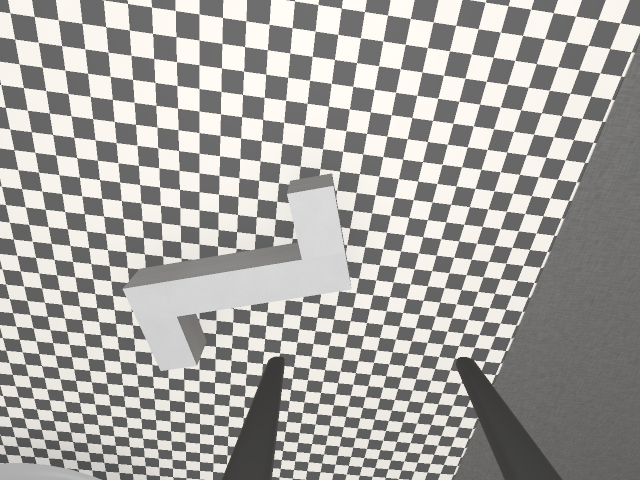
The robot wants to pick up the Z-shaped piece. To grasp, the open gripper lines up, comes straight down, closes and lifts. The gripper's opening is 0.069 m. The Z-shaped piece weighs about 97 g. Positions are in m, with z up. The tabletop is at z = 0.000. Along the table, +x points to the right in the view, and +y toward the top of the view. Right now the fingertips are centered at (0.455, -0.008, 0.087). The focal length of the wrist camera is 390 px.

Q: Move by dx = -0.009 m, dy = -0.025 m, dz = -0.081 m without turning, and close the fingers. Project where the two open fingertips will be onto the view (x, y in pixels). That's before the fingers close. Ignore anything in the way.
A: (281, 301) and (393, 301)

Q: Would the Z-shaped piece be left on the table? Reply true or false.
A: true
